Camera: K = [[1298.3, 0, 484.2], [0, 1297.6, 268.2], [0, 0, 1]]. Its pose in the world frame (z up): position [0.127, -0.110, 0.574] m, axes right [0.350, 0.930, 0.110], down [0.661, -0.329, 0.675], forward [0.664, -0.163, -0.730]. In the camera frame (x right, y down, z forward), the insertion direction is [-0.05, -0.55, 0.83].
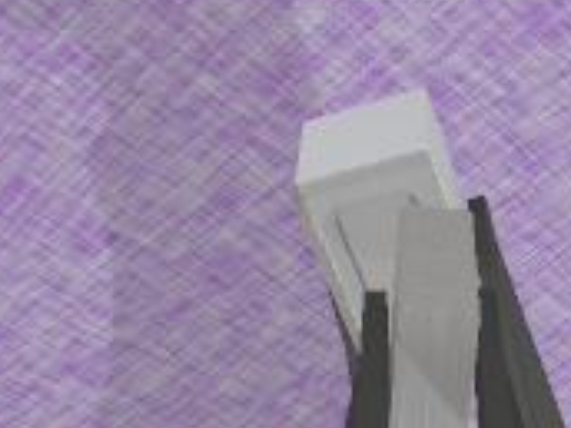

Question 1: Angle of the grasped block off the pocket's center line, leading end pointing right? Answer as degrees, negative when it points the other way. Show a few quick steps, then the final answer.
Leading end at (430, 275)
20 mm back along its center line: (432, 368)
If it were straight, that would be at (433, 367)
The difference has a component of 0.1 px left
At about 8.22 px/mm, that's 0.1 / 8.22 = 0.0 mm
Its back end leans asin(0.0 / 20) = 0° that way
Answer: 0
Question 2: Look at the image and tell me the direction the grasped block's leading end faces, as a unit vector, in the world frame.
[0.16, 0.00, -0.99]
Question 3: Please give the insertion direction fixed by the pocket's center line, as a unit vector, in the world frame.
[0.17, 0.00, -0.99]
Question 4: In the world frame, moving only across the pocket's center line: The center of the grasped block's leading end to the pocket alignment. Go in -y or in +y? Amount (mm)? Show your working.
Move right ≈ -4.7 mm, along [0.38, 0.92, 0.06]
Move away from the camera ≈ 2.7 mm, along [0.91, -0.39, 0.15]
y: -4.7 × 0.92 + 2.7 × -0.39 = -5.4 mm
Answer: 5.4 mm -y
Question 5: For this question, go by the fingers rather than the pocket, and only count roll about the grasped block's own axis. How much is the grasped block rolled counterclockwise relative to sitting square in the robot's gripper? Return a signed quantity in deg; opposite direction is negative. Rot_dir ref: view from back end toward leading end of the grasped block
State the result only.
-5
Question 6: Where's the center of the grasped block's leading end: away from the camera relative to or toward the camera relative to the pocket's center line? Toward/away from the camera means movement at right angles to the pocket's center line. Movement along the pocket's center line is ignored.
toward
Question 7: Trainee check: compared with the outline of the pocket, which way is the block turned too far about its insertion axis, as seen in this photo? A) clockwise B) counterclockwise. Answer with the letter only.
A
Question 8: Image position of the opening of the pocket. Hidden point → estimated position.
(395, 275)
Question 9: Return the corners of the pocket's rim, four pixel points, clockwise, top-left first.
(330, 219), (407, 198), (457, 328), (384, 347)
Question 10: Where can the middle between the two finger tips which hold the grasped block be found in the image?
(430, 317)
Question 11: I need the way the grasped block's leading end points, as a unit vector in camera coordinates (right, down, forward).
[-0.05, -0.56, 0.83]
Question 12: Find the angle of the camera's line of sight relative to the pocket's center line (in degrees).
34
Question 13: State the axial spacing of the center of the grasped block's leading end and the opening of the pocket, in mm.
4.0
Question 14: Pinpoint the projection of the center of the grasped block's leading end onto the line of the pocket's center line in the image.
(395, 292)
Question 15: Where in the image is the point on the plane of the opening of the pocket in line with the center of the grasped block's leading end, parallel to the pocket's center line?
(430, 258)
